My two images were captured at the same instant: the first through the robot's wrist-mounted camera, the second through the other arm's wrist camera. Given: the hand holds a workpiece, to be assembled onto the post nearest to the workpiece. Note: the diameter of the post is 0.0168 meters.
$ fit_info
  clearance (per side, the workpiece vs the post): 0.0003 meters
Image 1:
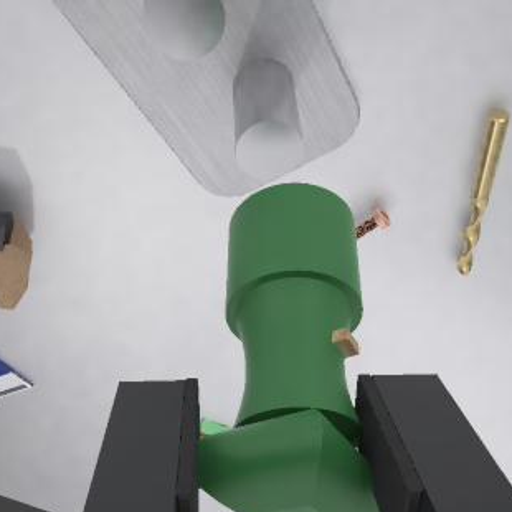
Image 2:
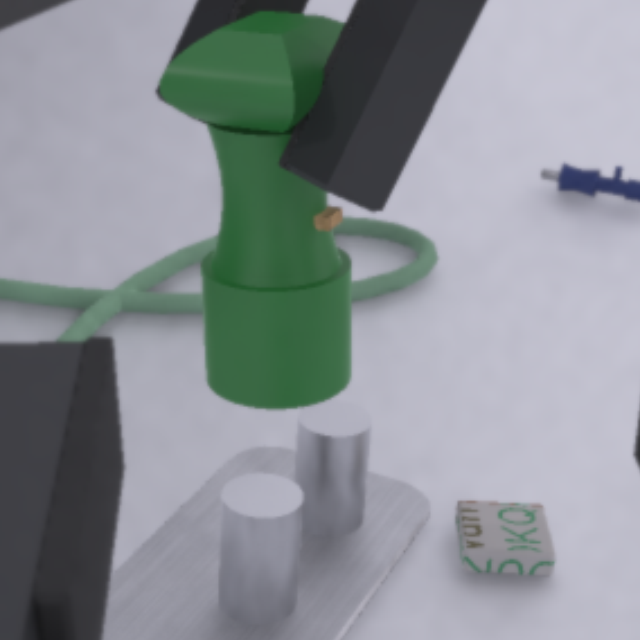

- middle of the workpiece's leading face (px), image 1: x=291, y=231
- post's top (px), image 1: x=269, y=151
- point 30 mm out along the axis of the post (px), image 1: x=277, y=237
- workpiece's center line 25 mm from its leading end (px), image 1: x=293, y=321
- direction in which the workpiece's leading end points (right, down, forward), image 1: [0.03, -0.87, 0.50]
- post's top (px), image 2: x=262, y=494
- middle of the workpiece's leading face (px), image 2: x=278, y=376
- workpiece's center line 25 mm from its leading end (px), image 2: x=276, y=255
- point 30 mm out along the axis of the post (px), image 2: x=268, y=365
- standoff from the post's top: 28.7 mm
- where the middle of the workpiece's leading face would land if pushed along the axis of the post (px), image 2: x=272, y=501
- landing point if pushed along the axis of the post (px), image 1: x=281, y=149
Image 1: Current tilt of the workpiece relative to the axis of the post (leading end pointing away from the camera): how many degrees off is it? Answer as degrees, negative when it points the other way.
-2
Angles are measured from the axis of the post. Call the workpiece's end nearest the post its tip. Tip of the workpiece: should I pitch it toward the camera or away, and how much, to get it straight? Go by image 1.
Away, 2°
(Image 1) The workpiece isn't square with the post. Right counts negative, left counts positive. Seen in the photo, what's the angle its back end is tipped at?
4°
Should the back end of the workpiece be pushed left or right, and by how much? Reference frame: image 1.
Right, 4°
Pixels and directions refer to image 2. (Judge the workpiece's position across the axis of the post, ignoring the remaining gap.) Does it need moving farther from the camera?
Yes.
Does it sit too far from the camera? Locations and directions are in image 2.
No.
